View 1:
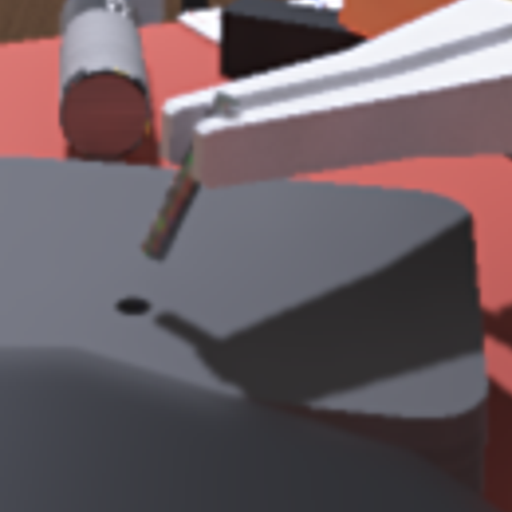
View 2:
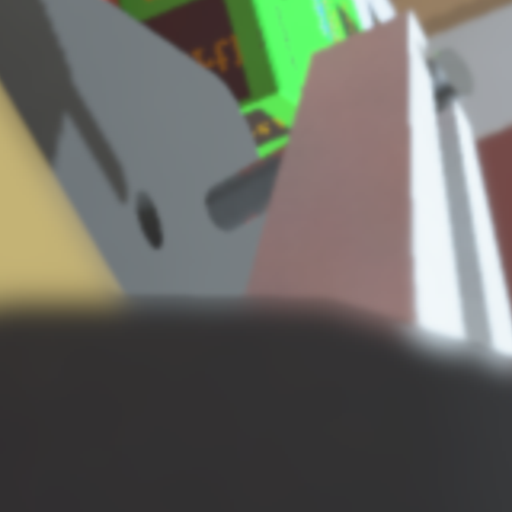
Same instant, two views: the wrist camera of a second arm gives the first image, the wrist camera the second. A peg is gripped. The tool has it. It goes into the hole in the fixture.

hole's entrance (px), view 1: [133, 306]
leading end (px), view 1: [153, 252]
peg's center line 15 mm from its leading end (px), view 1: [195, 165]
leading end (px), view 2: [222, 208]
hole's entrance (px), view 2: [149, 219]
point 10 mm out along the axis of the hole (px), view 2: [252, 177]
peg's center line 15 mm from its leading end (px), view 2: [350, 133]
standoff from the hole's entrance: 7 mm
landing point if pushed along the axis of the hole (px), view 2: [143, 240]
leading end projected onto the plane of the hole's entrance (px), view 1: [152, 301]
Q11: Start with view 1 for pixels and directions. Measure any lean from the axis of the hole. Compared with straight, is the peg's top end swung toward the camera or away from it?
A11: The top end is swung toward the camera.
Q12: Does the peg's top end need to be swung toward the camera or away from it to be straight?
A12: The top end needs to be swung away from the camera.
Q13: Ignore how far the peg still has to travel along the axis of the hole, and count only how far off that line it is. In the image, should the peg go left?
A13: Yes
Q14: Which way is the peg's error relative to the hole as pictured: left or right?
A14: Right
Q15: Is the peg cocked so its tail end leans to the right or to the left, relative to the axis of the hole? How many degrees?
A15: right, 23 deg
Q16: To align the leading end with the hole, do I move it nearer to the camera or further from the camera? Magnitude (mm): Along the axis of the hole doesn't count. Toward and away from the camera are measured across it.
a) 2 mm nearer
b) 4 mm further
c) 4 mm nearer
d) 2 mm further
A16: a
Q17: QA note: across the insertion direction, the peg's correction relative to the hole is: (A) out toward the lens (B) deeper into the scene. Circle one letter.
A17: A
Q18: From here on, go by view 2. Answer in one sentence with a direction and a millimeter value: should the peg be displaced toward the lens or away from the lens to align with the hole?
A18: It should be displaced 3 mm away from the lens.
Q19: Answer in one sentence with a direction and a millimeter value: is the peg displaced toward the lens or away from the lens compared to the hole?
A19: It is displaced 3 mm toward the lens.
